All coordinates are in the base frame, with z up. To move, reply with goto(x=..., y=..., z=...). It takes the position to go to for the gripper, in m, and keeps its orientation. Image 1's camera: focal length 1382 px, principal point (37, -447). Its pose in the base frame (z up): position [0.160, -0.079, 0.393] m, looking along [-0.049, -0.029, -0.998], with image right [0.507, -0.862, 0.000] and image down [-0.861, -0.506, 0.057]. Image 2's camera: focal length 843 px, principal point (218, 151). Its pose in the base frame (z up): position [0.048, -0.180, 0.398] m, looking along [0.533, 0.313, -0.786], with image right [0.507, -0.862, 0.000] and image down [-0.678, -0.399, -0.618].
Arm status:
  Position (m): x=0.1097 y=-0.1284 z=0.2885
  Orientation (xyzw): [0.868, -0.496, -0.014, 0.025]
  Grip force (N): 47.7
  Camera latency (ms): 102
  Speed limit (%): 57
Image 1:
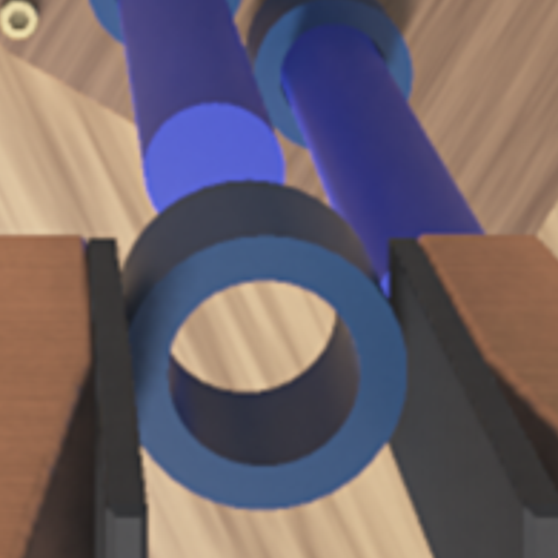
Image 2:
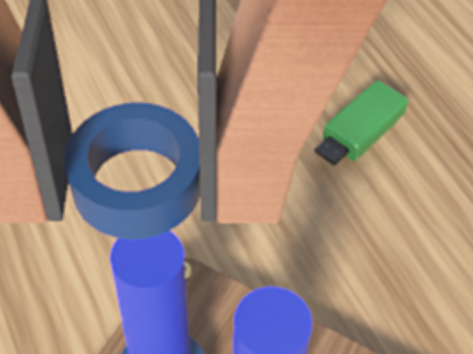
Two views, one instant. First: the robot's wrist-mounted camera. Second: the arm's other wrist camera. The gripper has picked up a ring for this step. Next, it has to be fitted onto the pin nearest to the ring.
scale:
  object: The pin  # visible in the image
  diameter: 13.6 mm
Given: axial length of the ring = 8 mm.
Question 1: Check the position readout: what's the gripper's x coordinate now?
0.1097
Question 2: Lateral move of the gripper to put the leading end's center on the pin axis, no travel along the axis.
goto(x=0.1096, y=-0.1287, z=0.2885)
